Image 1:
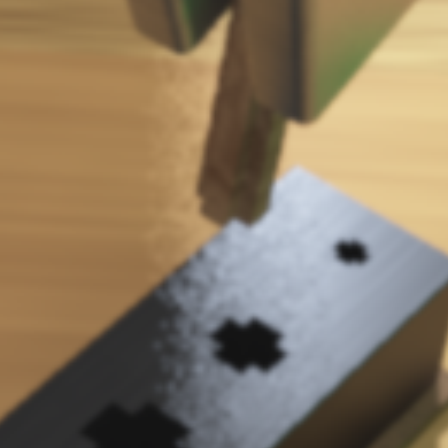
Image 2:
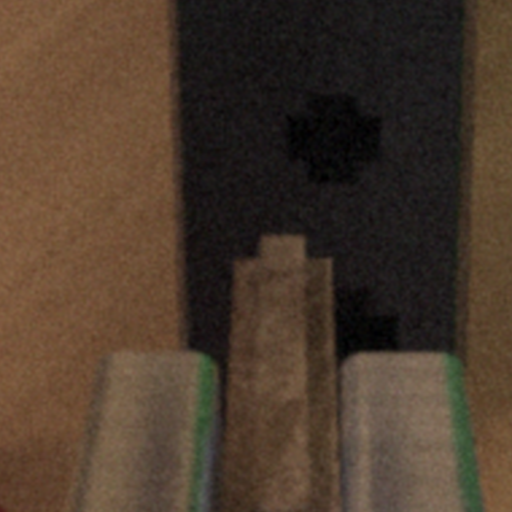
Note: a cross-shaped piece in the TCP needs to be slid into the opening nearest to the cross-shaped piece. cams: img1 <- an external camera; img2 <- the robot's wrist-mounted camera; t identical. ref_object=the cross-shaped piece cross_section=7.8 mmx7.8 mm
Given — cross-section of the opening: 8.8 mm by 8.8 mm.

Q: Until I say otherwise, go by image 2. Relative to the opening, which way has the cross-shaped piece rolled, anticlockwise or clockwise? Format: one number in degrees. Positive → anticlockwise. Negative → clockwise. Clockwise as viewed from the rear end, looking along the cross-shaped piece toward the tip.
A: 0.0
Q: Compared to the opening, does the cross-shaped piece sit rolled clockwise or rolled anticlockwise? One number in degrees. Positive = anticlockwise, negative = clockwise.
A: 0.0
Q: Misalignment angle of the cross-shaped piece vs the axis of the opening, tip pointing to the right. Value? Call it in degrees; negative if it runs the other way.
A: -1.4
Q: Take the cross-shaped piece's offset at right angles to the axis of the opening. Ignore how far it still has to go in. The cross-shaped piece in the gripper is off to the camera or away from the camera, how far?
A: Away from the camera, 2.6 mm.
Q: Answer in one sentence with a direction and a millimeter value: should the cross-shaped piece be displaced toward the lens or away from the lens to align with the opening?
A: It should be displaced 2.6 mm toward the lens.
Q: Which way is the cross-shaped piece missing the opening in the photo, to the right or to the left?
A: It's missing it to the left.
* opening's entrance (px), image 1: [248, 345]
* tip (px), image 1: [231, 205]
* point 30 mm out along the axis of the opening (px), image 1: [282, 161]
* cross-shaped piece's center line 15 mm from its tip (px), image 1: [251, 109]
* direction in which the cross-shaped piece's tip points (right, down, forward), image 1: [-0.04, 0.70, 0.71]
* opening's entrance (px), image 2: [334, 139]
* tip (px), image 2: [283, 277]
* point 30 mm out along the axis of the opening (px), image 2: [331, 296]
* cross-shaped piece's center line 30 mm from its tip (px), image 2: [281, 483]
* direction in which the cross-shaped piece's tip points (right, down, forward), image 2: [-0.02, -0.39, 0.92]
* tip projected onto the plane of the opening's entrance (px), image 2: [290, 164]
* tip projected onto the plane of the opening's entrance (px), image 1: [208, 339]
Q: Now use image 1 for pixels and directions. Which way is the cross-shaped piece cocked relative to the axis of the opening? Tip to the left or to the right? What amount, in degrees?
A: left, 1.3°
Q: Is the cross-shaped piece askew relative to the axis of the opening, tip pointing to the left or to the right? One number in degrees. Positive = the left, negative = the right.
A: 1.3
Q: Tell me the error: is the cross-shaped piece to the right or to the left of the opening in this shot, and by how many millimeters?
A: To the left, 4.7 millimeters
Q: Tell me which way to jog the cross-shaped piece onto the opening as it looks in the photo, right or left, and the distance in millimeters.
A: Right, 4.7 millimeters
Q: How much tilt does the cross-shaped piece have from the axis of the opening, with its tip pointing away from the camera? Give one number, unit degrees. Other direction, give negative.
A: 0.6
